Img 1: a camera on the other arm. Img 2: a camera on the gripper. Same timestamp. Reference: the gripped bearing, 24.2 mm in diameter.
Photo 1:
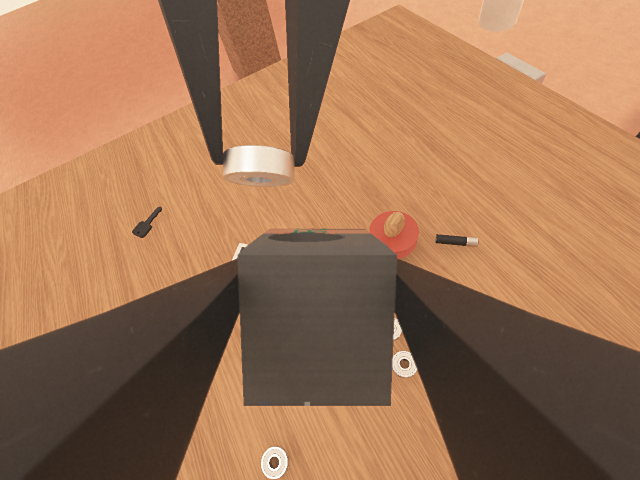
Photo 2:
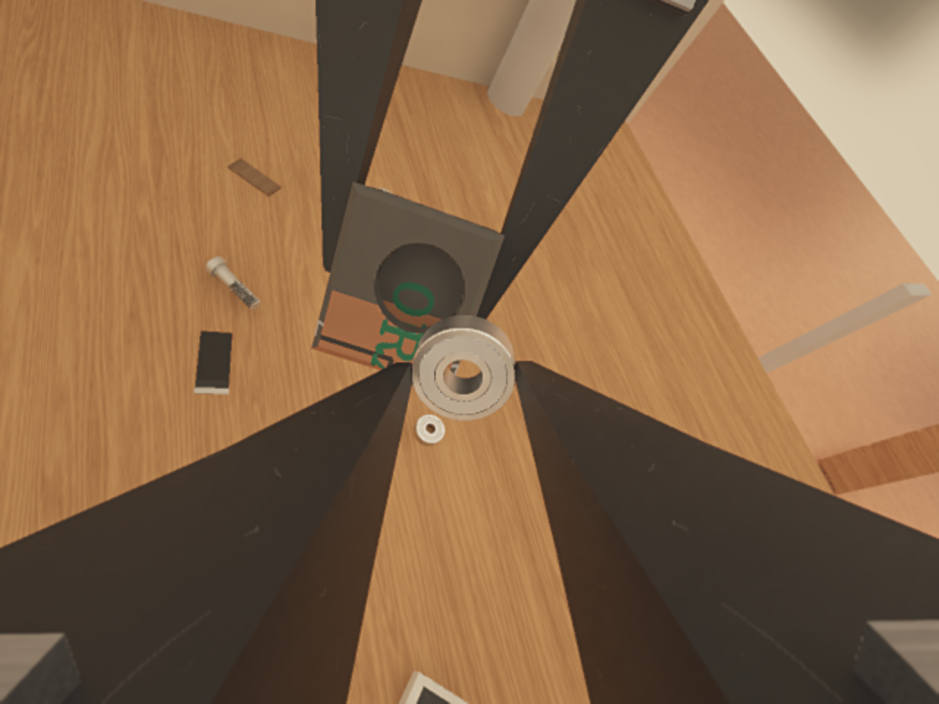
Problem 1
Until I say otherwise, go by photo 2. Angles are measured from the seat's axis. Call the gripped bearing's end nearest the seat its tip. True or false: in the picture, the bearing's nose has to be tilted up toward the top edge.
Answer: False

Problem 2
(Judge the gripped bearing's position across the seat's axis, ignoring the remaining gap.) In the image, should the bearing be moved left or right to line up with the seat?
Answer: Left

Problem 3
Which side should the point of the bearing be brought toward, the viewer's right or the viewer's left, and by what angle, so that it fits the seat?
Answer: The viewer's left, 4.0°

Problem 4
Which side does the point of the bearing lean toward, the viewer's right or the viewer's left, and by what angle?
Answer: The viewer's right, 4.0°

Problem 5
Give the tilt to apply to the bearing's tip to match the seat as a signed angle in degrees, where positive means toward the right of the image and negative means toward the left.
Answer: -4.0°

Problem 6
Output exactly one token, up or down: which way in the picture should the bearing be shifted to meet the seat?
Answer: up

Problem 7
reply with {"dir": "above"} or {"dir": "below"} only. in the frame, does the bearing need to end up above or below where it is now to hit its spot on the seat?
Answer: {"dir": "above"}
